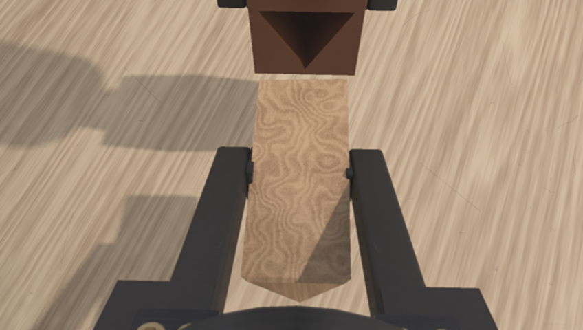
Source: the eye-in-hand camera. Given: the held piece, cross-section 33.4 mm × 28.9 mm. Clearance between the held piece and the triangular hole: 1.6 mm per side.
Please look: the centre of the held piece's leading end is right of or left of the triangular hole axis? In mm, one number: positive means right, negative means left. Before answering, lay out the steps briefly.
Tip at [304, 93], triangular hole at [305, 32]
Gap along the axis ≈ 28.8 mm
Pushed straight in, it lands at [305, 40]
Its miss has a component of 0.1 px left
Scale that way ≈ 2.36 px/mm
Offset = 0.1 / 2.36 = 0.0 mm
Answer: 0.0
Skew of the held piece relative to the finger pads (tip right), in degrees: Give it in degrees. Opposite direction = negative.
1
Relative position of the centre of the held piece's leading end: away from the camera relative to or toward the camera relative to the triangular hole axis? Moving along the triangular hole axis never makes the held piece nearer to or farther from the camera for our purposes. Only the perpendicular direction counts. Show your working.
Tip at [304, 93], triangular hole at [305, 32]
Gap along the axis ≈ 28.8 mm
Pushed straight in, it lands at [305, 40]
Its miss has a component of 7.6 px away from the camera
Scale that way ≈ 1.75 px/mm
Offset = 7.6 / 1.75 = 4.3 mm
Answer: Away
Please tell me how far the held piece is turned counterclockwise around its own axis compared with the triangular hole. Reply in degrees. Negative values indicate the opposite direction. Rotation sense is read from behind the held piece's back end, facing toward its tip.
4
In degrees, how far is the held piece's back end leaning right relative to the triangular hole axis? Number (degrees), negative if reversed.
-1
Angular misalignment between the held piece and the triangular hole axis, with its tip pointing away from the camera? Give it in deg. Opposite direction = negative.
-2
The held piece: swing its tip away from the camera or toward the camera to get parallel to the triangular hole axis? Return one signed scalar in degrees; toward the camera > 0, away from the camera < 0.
-2
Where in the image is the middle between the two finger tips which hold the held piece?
[299, 161]
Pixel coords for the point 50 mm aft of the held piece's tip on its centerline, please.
[300, 208]
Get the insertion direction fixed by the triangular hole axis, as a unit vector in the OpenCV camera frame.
[0.03, -0.86, 0.51]
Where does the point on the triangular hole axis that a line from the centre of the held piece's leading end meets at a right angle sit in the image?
[304, 86]
